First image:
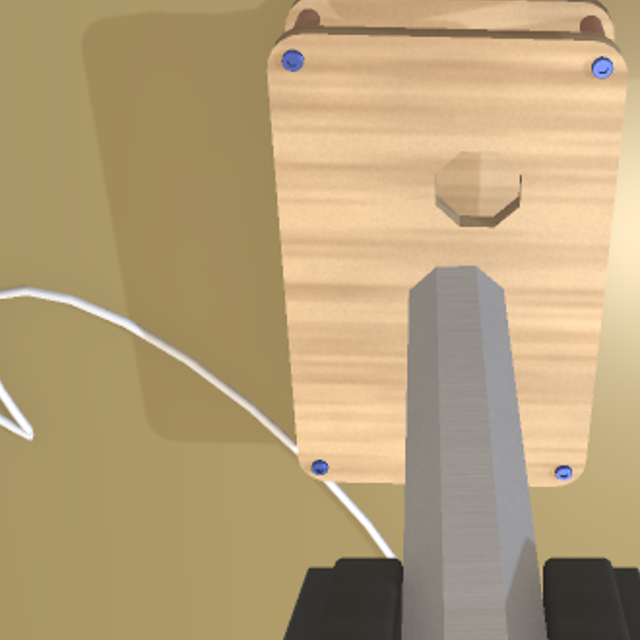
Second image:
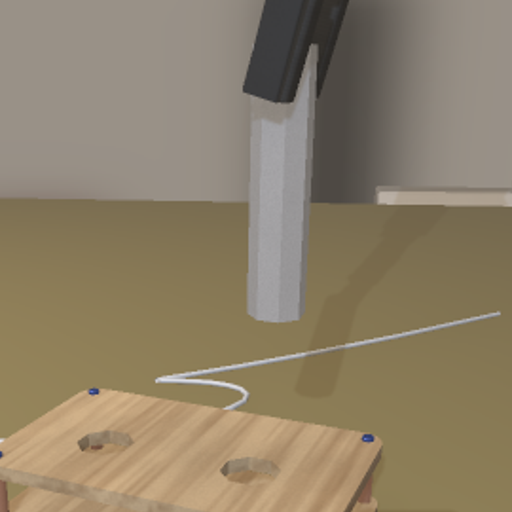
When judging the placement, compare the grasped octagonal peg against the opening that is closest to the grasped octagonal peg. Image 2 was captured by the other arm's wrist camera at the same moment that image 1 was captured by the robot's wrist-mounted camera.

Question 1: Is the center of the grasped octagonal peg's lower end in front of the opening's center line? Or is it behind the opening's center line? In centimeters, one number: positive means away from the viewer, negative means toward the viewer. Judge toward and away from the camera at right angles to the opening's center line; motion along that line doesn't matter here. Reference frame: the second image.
0.18

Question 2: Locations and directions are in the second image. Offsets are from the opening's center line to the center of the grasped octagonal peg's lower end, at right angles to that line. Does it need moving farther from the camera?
No.

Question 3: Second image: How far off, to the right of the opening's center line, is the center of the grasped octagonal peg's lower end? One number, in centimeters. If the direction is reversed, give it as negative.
0.69

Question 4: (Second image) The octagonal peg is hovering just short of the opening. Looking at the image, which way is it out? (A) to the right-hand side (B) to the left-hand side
A

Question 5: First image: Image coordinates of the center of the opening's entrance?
(478, 190)

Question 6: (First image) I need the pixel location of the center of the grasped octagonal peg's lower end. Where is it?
(456, 306)

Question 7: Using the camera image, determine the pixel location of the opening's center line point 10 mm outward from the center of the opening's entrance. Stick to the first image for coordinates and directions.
(478, 213)

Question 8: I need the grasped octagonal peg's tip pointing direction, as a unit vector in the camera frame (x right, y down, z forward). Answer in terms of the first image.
[-0.04, -0.50, 0.87]

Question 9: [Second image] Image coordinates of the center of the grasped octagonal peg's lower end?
(275, 313)

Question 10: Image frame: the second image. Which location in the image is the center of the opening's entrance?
(250, 470)

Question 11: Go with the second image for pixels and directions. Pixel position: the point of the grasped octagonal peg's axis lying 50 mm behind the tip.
(281, 143)

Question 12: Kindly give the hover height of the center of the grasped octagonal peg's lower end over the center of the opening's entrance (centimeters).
5.24 cm

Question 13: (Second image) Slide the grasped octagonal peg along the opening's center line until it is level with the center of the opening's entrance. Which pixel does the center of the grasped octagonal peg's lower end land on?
(271, 468)

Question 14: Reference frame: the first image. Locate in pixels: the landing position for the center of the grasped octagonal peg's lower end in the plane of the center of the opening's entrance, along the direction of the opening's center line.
(459, 165)
